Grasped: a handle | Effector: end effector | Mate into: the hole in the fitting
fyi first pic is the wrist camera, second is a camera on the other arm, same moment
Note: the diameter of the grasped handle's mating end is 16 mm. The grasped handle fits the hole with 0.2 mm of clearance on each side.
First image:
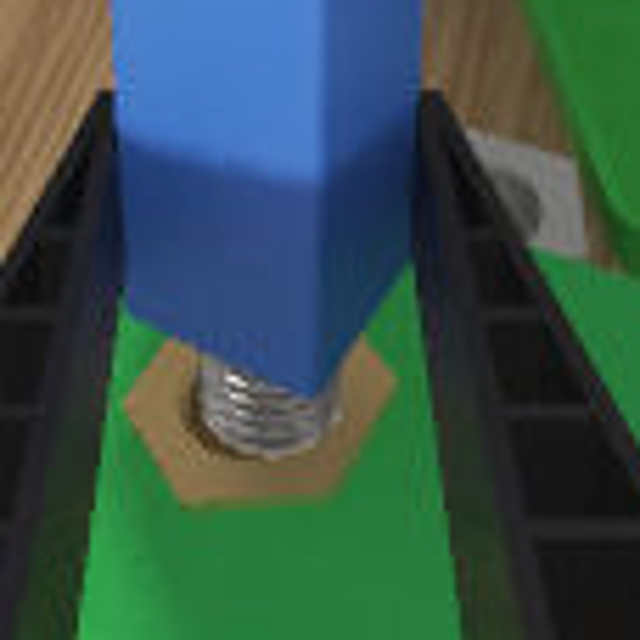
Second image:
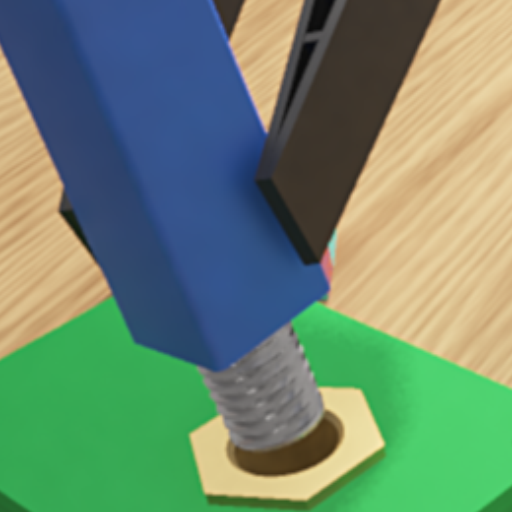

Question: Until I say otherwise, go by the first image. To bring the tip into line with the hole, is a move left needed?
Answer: yes
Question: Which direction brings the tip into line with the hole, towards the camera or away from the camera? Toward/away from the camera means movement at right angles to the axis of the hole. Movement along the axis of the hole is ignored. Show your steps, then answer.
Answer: The first image: tip at x=270, y=400, hole at x=257, y=390
The second image: tip at x=278, y=422, hole at x=285, y=439
Let g be the gap along the axis, d the offset away from the first image's camera, and s the offset to the right in the first image
s ≈ 1.1 mm
In the first image it looks -1.4 mm out along the axis: 0.61 g + 0.79 d = -1.4
In the second image it looks 2.8 mm out along the axis: 0.82 g - 0.56 d + 0.14 s = 2.8
Solving: g = 1.3 mm, d = -2.8 mm
So: away
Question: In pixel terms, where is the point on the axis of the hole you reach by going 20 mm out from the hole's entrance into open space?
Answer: x=227, y=276
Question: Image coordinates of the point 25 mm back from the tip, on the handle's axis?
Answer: x=270, y=248
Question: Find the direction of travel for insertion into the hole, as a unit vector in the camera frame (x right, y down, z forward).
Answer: [0.16, 0.75, 0.64]
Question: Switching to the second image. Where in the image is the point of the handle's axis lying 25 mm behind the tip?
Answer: x=219, y=286
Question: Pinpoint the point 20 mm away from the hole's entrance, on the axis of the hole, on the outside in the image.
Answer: x=259, y=330
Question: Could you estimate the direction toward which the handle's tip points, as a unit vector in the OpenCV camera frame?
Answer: [0.27, 0.77, 0.58]
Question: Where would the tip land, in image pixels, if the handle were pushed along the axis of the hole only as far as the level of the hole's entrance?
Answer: x=280, y=429
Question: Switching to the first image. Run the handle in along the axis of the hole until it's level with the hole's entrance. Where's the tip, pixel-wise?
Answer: x=272, y=407
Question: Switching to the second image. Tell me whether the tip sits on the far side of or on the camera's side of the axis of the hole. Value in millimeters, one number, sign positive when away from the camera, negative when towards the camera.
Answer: +3.0
